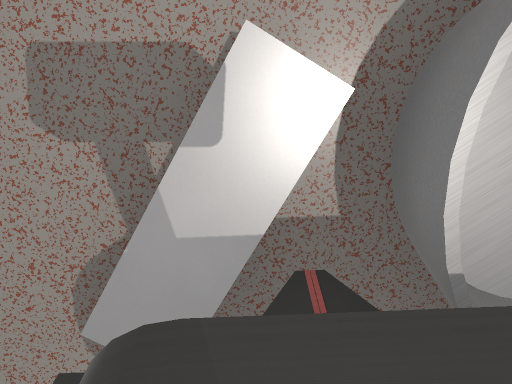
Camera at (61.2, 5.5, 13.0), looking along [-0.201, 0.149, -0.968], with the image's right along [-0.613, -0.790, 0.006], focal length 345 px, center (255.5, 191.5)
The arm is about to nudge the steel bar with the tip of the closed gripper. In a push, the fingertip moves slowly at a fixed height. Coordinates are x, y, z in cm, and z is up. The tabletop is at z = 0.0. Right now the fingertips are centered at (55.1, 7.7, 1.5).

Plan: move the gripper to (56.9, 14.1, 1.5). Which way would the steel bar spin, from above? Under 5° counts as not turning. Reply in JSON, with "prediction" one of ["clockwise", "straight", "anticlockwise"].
{"prediction": "clockwise"}

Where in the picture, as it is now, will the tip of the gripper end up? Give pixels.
(144, 336)

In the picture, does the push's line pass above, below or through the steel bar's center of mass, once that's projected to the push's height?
Below it
